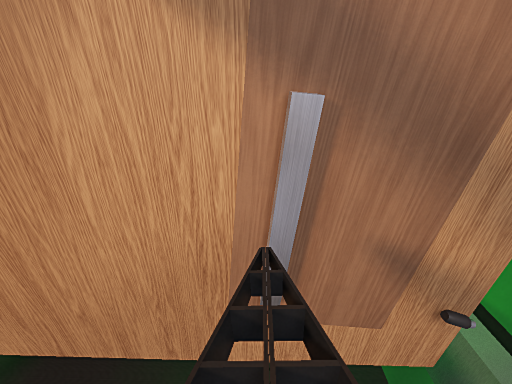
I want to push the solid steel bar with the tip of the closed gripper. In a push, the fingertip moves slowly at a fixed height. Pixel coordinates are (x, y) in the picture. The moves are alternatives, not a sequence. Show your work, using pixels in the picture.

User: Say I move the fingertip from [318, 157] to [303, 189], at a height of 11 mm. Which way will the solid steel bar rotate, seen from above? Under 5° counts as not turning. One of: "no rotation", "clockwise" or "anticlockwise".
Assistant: Center of mass: [283, 220]
Looking along the push, its line passes 4 mm left of the center of mass.
That leaves almost no lever to turn it.
Answer: no rotation

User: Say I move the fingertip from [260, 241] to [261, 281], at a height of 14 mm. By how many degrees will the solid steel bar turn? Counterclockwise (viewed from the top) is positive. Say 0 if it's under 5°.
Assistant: Center of mass: [283, 220]
Looking along the push, its line passes 26 mm right of the center of mass.
The fingertip meets that side 83° from head-on, so it slides along it, and the force ends up near the center of mass.
Answer: 0

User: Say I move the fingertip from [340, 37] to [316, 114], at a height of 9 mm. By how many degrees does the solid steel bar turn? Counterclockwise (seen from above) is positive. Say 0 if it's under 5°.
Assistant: Center of mass: [283, 220]
The line of the push goes through the center of mass.
That leaves almost no lever to turn it.
Answer: 0
